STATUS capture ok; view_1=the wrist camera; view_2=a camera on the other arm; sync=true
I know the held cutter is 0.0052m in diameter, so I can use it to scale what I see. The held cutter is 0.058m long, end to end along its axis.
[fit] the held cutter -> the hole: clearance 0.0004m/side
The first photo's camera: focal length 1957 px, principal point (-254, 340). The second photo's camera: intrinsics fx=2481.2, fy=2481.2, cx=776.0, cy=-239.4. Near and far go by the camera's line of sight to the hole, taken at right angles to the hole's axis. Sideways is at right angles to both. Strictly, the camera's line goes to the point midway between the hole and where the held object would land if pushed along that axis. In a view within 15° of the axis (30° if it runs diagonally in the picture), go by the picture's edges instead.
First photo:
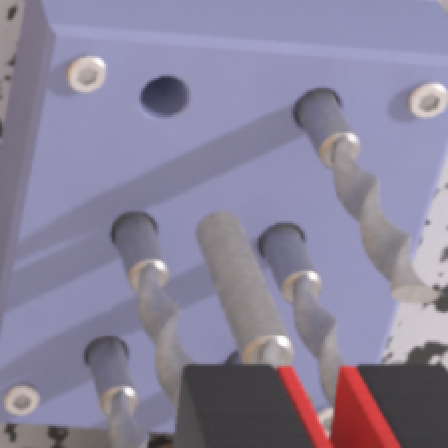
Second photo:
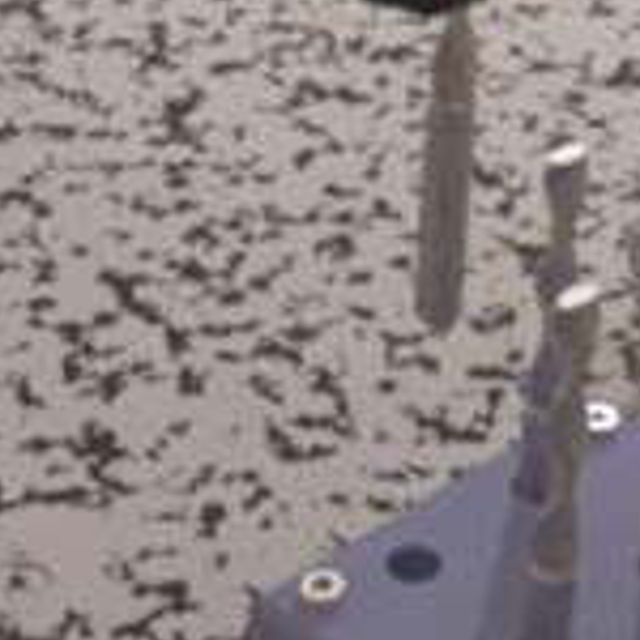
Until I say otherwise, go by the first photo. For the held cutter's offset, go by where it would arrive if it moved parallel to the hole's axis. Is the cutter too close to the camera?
No.
